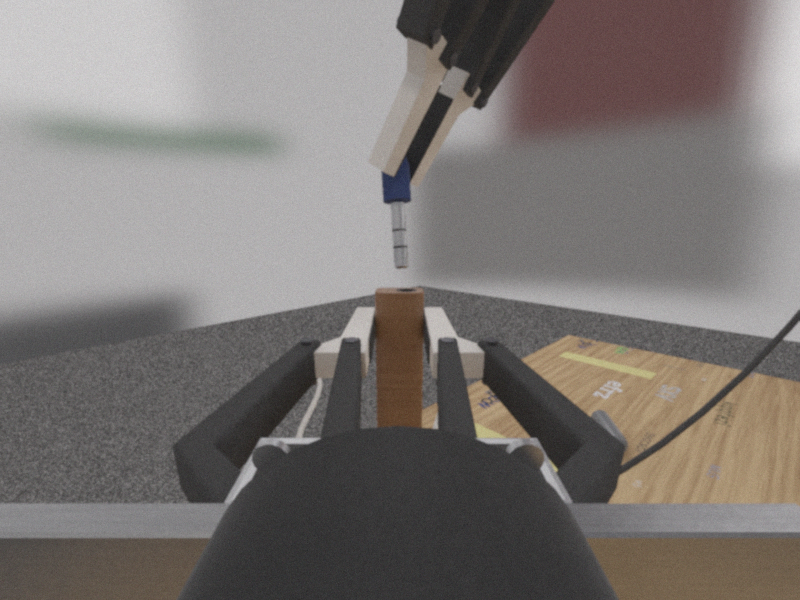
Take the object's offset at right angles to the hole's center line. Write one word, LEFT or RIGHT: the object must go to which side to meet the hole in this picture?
RIGHT
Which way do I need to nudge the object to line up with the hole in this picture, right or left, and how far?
Right, 2.2 mm
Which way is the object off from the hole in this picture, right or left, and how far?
Left, 2.2 mm
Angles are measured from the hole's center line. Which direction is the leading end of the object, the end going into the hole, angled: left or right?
right
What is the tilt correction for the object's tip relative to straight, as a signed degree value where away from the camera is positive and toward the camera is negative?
+9°
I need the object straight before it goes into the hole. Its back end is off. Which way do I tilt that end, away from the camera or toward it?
Toward the camera.
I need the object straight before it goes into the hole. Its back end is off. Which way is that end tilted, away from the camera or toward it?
Away from the camera.
